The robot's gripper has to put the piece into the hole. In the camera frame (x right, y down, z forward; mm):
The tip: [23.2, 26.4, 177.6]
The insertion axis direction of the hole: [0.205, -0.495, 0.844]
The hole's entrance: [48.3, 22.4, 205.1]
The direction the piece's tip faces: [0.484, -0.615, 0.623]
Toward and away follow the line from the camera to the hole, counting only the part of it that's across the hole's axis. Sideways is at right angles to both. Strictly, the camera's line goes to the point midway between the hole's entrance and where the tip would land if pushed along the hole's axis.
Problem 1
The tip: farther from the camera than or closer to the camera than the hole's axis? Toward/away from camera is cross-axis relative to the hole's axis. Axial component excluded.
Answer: Closer

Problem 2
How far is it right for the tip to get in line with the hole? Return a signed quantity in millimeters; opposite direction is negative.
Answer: 19.0

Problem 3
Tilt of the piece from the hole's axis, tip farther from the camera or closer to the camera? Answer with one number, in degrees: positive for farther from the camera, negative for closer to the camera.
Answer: -13

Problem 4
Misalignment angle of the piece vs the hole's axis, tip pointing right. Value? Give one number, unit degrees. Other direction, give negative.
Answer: 18
